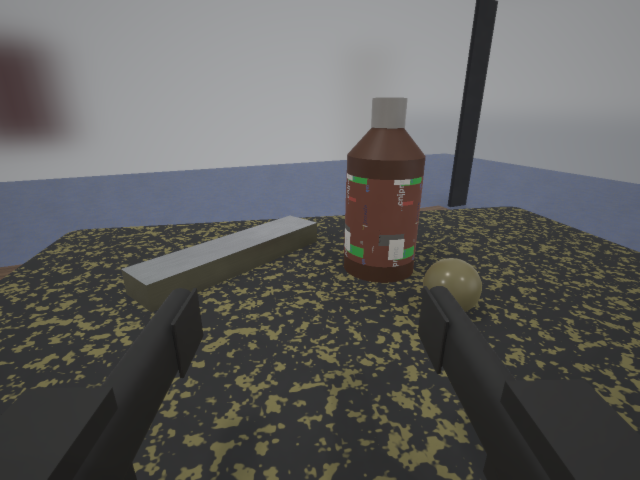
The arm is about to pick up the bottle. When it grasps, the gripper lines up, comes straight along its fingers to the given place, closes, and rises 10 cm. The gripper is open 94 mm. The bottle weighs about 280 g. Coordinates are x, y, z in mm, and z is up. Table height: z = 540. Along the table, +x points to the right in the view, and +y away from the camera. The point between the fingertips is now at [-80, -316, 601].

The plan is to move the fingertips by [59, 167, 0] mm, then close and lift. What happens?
It's held firmly, and lifts cleanly.
